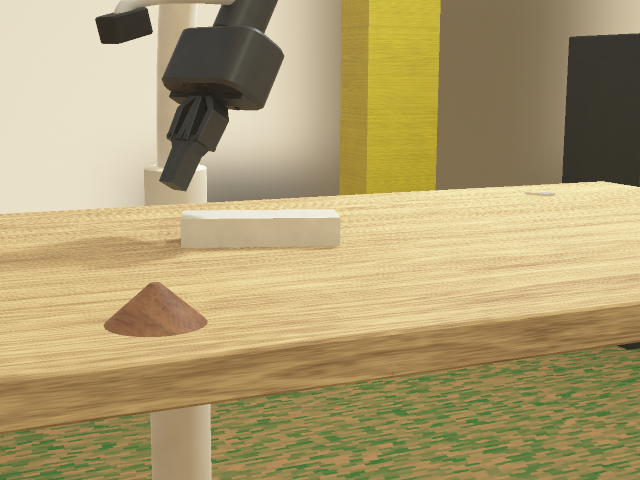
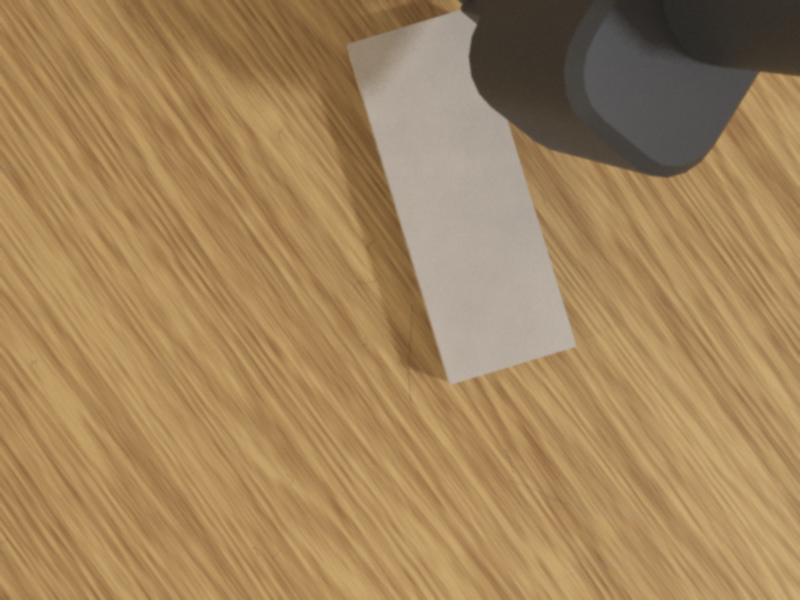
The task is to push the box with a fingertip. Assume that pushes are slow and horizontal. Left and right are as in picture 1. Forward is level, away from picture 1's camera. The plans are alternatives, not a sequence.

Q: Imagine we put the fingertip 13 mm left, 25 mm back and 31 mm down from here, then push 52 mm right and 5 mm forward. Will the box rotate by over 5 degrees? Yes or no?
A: No

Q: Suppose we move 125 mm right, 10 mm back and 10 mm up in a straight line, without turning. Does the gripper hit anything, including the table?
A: No.

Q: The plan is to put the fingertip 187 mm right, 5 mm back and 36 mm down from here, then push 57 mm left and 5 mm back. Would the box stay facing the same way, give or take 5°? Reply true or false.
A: true

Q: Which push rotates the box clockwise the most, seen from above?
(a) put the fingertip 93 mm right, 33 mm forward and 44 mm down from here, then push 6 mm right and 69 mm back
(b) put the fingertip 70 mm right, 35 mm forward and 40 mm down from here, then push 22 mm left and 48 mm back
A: (a)

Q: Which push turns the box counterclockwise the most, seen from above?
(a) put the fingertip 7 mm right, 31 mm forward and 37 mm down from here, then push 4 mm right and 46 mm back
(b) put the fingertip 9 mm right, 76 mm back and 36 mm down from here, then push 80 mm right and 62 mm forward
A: (a)

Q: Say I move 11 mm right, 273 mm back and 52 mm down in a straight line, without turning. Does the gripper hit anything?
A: Yes.

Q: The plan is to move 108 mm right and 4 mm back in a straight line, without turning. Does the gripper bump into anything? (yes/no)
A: no

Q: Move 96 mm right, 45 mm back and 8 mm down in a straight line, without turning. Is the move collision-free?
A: Yes
